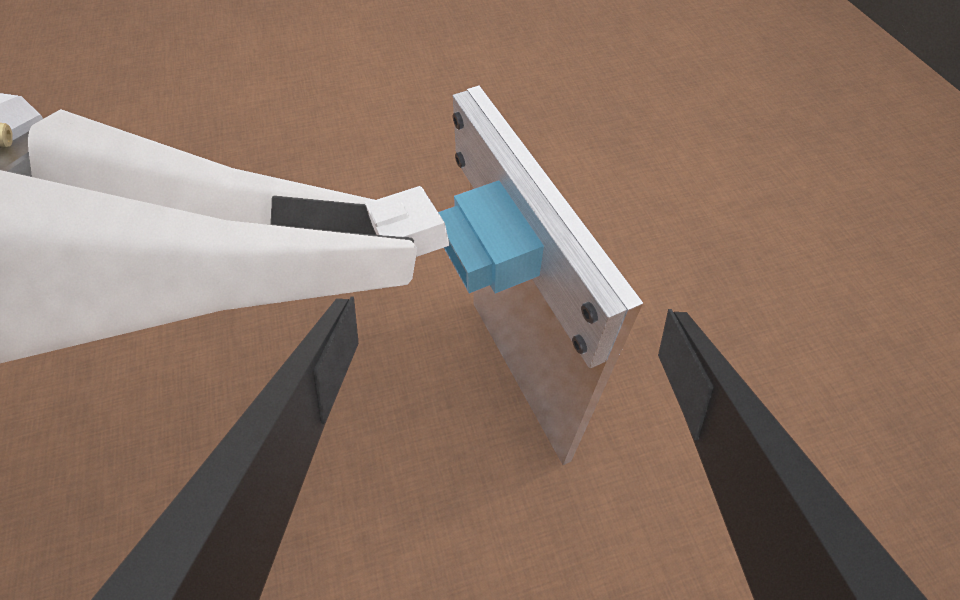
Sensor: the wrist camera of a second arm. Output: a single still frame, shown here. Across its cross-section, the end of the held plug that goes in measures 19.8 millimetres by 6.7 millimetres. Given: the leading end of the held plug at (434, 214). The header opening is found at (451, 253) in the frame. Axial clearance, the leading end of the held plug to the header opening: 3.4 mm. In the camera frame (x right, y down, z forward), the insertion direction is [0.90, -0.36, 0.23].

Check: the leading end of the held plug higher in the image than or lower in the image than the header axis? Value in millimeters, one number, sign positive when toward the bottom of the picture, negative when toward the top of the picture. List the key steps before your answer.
Leading end at (434, 214), header at (451, 253)
Gap along the axis ≈ 3.4 mm
Pushed straight in, it lands at (447, 209)
Its miss has a component of 41.9 px toward the top of the picture
Scale that way ≈ 3.77 px/mm
Offset = 41.9 / 3.77 = 11.1 mm
=> -11.1

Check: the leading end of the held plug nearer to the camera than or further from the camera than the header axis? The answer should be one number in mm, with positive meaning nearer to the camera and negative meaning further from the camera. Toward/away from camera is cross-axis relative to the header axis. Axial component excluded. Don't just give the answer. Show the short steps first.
Leading end at (434, 214), header at (451, 253)
Gap along the axis ≈ 3.4 mm
Pushed straight in, it lands at (447, 209)
Its miss has a component of 11.1 px nearer to the camera
Scale that way ≈ 0.82 px/mm
Offset = 11.1 / 0.82 = 13.5 mm
=> +13.5

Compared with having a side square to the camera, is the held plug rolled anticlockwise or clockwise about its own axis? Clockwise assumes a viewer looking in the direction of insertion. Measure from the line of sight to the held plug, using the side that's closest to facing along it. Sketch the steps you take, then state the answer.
Across its leading end, its midline runs from (432, 203) to (437, 225)
Square to the camera, that would run from (430, 201) to (439, 227)
So it's rolled about 33° clockwise
=> Clockwise

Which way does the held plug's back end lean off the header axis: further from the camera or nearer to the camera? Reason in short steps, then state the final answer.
Leading end at (434, 214)
10 mm back along its center line: (397, 226)
If it were straight, that would be at (397, 227)
The difference has a component of 0.3 px further from the camera
At about 0.57 px/mm, that's 0.3 / 0.57 = 0.5 mm
Its back end leans asin(0.5 / 10) = 3° that way, so its leading end points nearer to the camera
=> Further

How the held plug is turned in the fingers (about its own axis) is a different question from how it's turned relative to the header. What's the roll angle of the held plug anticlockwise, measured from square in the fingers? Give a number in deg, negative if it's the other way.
-10

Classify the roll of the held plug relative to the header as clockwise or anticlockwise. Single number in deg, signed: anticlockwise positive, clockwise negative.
+17
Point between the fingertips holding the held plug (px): (400, 240)
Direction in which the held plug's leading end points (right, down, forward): [0.92, -0.34, 0.18]
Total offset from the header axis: 17.5 mm
